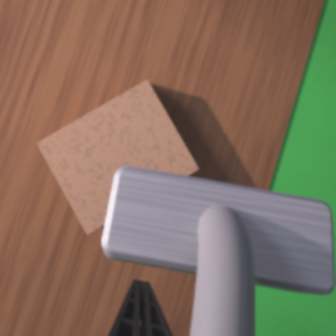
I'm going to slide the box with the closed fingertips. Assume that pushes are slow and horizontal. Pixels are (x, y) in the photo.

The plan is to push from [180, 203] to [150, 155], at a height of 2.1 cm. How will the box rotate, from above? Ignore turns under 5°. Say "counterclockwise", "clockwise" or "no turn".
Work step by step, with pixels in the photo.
In the photo, it goes mostly up.
The center of mass is at [118, 153].
The push's line passes right of the center of mass.
Pushing up, right of the center of mass, turns it counterclockwise.
Answer: counterclockwise
